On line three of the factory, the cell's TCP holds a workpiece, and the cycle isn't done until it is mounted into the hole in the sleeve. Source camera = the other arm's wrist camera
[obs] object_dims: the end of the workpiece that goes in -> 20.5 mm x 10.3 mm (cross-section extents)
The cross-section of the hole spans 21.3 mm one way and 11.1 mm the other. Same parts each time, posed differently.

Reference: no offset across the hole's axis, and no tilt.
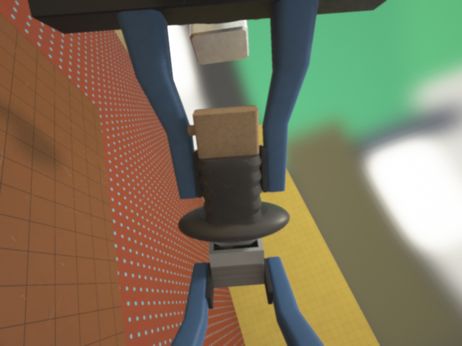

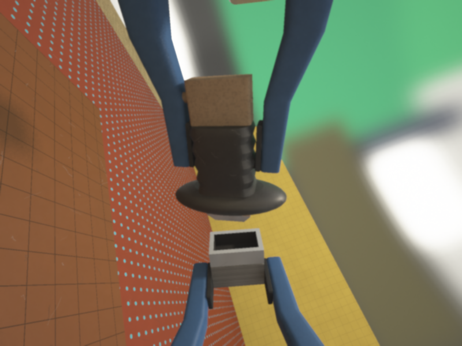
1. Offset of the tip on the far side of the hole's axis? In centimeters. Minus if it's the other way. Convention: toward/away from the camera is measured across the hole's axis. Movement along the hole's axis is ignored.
0.47
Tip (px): (230, 216)
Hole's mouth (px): (235, 240)
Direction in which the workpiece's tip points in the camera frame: [0.07, 0.88, 0.47]

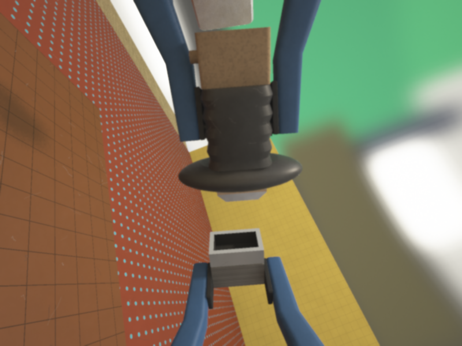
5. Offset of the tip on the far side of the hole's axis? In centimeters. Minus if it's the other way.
0.03
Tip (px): (241, 196)
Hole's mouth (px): (235, 240)
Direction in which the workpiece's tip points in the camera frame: [0.07, 0.89, 0.45]

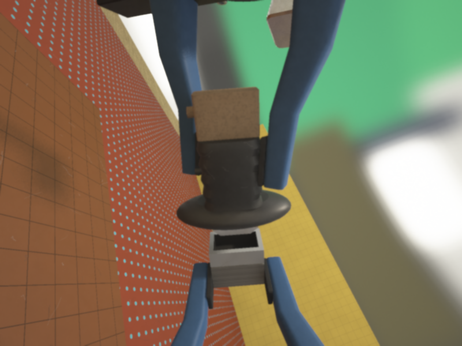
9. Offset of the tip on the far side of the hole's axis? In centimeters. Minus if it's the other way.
-0.01
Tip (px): (235, 229)
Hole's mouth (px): (235, 240)
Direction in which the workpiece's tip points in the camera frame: [0.07, 0.89, 0.44]

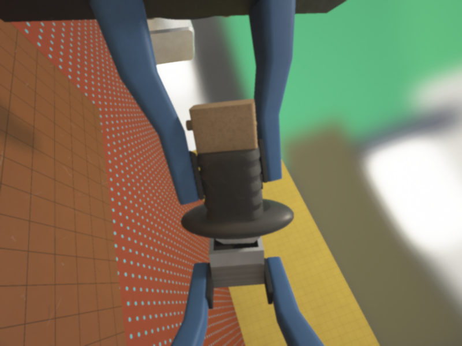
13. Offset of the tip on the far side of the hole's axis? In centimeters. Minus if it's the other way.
-0.12
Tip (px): (238, 238)
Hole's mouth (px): (235, 240)
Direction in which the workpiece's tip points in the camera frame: [0.11, 0.90, 0.43]

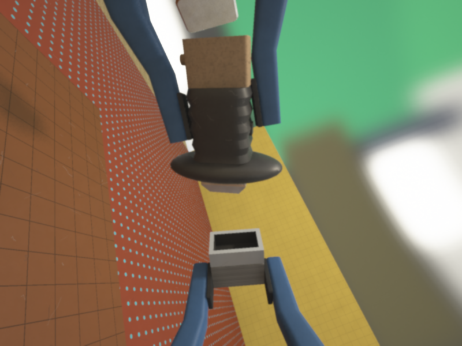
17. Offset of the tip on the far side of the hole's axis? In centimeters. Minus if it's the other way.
0.96
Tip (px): (225, 188)
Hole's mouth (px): (235, 240)
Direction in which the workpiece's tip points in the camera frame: [0.04, 0.89, 0.45]

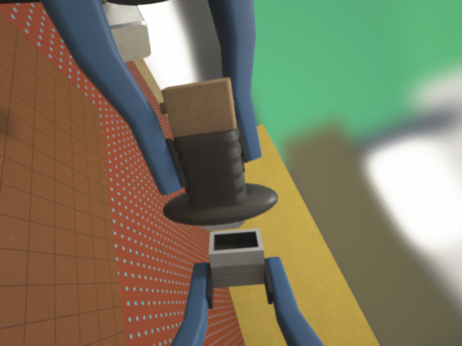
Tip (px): (224, 224)
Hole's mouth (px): (235, 240)
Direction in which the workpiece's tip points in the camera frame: [0.14, 0.88, 0.45]

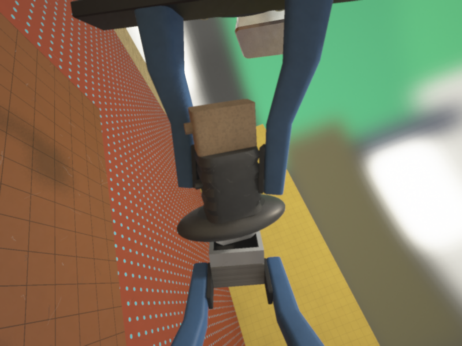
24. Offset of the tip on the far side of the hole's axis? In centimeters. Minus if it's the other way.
0.04
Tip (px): (235, 236)
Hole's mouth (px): (235, 240)
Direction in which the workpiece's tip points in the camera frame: [0.09, 0.89, 0.45]
